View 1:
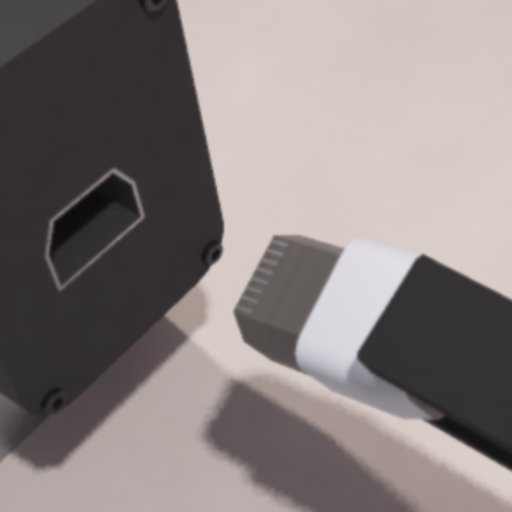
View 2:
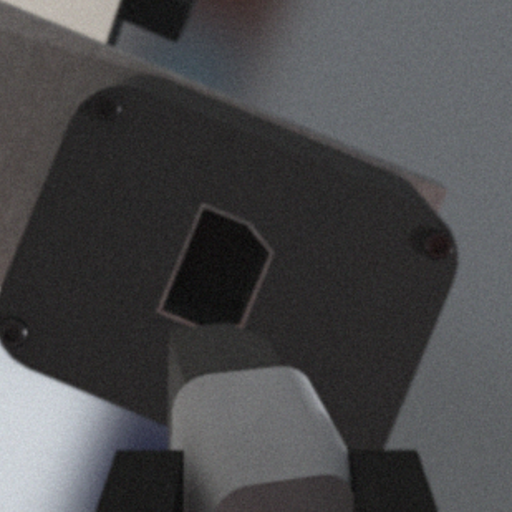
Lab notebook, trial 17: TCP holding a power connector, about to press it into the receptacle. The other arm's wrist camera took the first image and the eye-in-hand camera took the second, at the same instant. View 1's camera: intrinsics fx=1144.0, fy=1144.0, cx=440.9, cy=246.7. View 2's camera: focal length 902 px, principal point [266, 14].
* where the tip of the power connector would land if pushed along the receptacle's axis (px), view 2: [229, 302]
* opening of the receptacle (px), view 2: [218, 273]
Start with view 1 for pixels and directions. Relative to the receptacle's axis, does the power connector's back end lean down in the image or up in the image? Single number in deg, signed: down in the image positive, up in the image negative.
-8
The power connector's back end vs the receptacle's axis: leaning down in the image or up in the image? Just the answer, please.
up
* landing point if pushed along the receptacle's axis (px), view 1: [105, 195]
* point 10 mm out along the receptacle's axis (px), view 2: [215, 290]
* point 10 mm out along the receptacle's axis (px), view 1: [133, 247]
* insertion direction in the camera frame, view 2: [0.00, 0.00, 1.00]
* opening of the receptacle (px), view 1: [93, 224]
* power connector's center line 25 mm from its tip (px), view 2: [259, 502]
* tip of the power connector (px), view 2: [218, 391]
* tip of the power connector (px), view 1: [275, 290]
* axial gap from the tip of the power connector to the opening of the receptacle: 39.5 mm
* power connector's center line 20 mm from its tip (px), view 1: [367, 322]
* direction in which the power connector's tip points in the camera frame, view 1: [-0.81, -0.23, 0.55]
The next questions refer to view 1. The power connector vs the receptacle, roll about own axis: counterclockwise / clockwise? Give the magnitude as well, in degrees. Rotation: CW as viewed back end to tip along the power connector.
counterclockwise, 23°
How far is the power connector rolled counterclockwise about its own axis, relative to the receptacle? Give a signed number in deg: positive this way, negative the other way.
23
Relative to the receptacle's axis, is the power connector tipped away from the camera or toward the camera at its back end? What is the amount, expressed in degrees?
toward, 13°
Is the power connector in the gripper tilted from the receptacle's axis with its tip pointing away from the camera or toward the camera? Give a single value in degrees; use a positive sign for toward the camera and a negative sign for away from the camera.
-13
